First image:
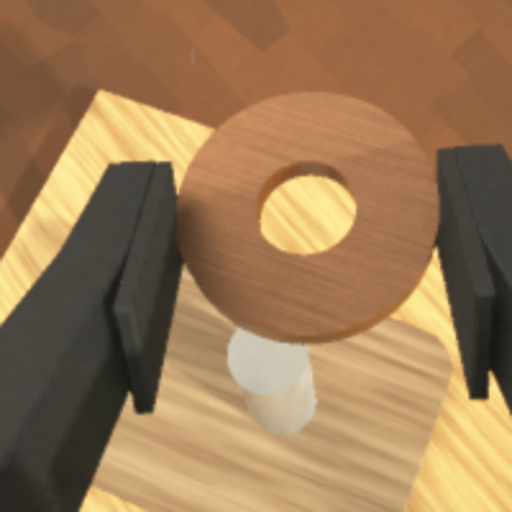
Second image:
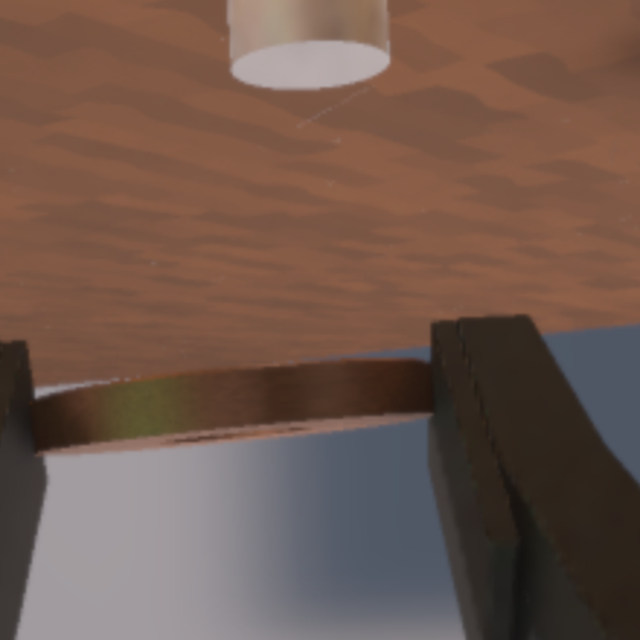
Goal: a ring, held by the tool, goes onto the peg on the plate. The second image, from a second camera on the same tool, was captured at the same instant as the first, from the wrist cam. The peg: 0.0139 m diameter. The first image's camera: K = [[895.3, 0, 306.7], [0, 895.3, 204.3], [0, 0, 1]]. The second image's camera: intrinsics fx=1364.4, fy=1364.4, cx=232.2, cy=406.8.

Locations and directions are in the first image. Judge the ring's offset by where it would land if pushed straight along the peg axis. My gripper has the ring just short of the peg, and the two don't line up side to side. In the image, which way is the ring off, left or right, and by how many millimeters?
Right, 10.7 mm

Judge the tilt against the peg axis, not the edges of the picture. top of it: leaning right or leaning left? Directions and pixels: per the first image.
left

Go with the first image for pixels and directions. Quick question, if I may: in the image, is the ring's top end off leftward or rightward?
It is off 3° leftward.

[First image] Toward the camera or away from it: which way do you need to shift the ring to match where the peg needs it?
Toward

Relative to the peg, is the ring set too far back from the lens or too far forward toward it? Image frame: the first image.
Too far back from the lens, 11.7 mm.
